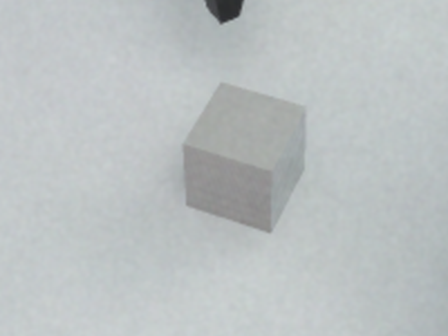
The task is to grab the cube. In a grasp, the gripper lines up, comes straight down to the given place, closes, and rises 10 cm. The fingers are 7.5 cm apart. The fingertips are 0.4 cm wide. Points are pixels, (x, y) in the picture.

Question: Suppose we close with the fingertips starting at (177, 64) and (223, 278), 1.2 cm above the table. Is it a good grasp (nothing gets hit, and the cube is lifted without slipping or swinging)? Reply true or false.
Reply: false
